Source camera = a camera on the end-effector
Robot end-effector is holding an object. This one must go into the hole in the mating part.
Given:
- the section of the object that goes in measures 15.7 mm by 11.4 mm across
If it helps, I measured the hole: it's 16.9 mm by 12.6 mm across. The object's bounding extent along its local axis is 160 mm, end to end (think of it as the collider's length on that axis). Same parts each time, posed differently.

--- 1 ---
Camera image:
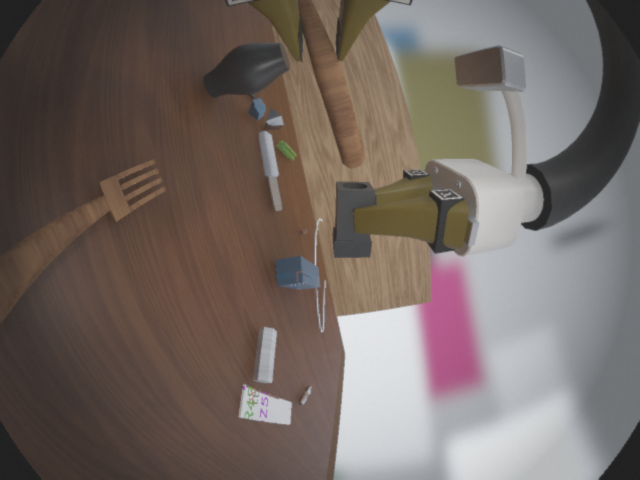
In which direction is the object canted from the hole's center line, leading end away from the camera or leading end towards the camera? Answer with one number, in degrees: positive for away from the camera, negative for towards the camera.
14.7
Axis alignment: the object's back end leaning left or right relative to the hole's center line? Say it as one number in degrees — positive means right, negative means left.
-14.8
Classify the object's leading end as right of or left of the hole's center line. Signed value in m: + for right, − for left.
0.000
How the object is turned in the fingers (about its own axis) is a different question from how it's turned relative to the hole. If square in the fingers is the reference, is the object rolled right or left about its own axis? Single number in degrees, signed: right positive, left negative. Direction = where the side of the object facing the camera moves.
7.6
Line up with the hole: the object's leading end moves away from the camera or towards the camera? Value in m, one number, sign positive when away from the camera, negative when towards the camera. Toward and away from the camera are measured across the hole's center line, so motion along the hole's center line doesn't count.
-0.002
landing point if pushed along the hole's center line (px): [354, 185]
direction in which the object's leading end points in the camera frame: [0.30, 0.69, 0.66]

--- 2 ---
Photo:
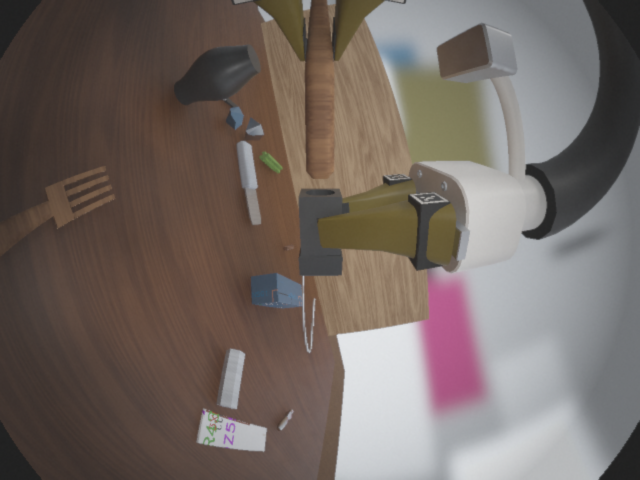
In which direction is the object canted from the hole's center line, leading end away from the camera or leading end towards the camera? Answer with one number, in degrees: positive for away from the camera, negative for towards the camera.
0.0
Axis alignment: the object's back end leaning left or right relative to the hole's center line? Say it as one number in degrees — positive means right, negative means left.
0.0
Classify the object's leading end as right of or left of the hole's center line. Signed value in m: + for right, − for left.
0.000
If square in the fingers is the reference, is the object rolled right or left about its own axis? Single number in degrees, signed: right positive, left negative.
0.0
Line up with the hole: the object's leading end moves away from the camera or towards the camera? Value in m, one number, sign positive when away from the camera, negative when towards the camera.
0.000
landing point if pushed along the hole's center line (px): [320, 192]
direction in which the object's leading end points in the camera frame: [0.01, 0.89, 0.46]

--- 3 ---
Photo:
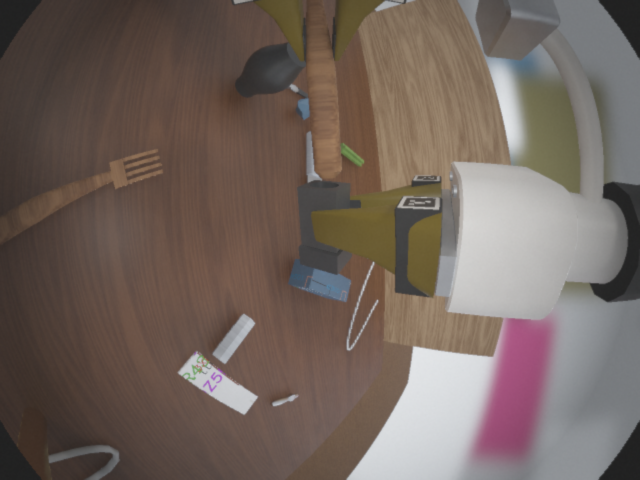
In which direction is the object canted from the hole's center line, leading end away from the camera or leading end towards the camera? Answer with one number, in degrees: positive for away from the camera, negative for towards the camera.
1.0
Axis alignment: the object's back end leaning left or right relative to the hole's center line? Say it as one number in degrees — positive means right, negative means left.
-2.0
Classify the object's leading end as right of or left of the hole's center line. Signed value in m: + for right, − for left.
0.003
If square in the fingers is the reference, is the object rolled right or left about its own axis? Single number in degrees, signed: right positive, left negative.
-5.2
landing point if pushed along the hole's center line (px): [328, 183]
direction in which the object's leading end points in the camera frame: [0.07, 0.87, 0.48]

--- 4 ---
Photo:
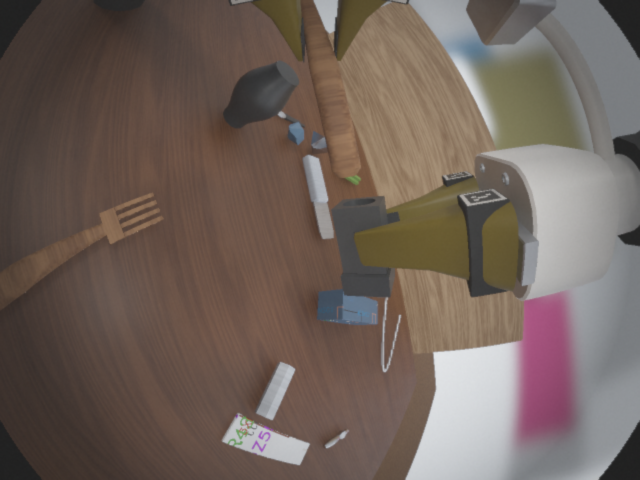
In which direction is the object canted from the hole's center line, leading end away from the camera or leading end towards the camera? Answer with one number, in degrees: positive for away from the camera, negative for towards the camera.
0.0
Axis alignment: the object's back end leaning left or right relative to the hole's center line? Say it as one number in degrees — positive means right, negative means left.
0.0
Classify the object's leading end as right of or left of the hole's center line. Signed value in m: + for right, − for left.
-0.003
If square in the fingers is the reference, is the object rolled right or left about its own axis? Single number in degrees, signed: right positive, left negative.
-0.6
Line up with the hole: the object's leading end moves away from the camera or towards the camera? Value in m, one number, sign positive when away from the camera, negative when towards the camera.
-0.010
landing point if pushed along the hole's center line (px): [352, 199]
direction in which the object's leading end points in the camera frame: [0.21, 0.91, 0.36]

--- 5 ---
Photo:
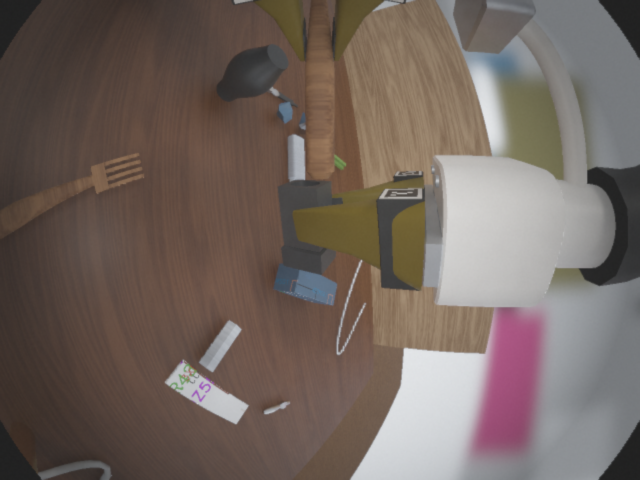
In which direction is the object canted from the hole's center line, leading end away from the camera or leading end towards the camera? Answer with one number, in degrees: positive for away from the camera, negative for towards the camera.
0.8
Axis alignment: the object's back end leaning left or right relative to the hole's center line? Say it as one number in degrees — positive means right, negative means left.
1.9
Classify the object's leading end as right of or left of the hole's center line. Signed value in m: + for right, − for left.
0.009
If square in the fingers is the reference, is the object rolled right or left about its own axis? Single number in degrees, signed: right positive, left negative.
-6.9
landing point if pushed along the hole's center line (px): [320, 181]
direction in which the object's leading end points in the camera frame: [0.01, 0.89, 0.46]

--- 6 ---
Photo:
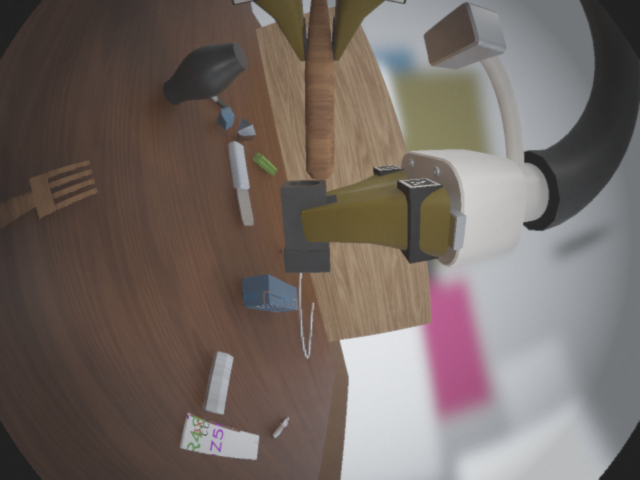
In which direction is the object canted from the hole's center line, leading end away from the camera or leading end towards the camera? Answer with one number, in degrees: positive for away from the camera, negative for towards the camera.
1.8
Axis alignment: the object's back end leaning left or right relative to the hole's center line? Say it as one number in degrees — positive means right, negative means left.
1.0
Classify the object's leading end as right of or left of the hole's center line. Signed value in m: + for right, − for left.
0.009
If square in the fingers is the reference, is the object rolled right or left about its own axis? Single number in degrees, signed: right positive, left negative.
0.0
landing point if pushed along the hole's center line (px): [320, 181]
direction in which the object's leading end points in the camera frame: [0.01, 0.89, 0.46]

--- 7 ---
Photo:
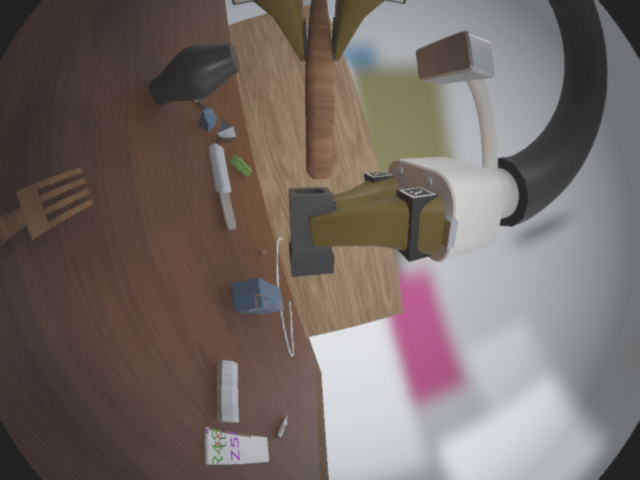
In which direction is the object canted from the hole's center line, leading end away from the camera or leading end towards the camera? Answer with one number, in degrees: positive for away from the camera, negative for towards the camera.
0.7
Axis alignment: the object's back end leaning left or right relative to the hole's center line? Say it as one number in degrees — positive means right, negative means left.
-0.9
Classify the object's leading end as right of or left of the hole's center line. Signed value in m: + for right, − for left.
0.006
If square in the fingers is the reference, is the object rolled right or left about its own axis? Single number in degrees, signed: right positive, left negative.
12.2
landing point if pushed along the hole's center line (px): [320, 191]
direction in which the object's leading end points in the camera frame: [0.01, 0.89, 0.46]

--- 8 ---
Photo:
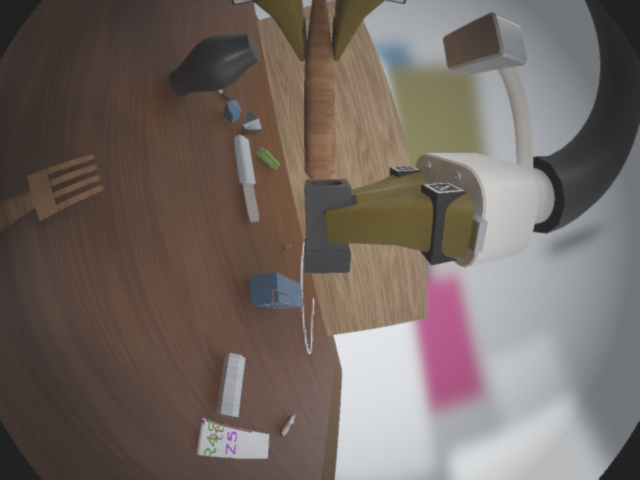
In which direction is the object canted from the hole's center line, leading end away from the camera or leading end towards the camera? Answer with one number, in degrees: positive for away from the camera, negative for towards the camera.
-9.6
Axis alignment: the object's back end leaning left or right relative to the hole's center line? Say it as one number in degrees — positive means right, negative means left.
0.0
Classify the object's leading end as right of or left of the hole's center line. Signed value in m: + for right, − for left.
-0.004
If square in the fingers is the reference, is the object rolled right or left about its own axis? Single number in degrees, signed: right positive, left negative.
0.0
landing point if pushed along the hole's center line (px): [320, 184]
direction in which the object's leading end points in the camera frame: [0.00, 0.95, 0.30]
